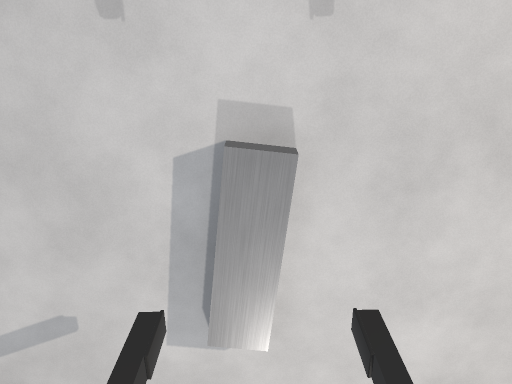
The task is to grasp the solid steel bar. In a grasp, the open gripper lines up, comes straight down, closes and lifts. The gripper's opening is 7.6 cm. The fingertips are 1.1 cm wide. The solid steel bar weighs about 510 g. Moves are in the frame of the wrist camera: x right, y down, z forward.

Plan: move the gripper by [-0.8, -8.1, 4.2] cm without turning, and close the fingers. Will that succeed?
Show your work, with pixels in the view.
Open fingertips: [169, 135] and [315, 134]
Their height above the table: 0.4 cm
Way in: clear.
The fingers overlap it by 0.9 cm from their tips.
They only catch its edge, so the first finger pushes it aside.
Answer: No

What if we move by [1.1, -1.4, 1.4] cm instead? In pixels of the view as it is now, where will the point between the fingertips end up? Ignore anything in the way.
[283, 278]

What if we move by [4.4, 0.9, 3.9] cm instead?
[343, 312]

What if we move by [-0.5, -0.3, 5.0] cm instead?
[249, 282]

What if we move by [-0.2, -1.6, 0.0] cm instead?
[253, 281]
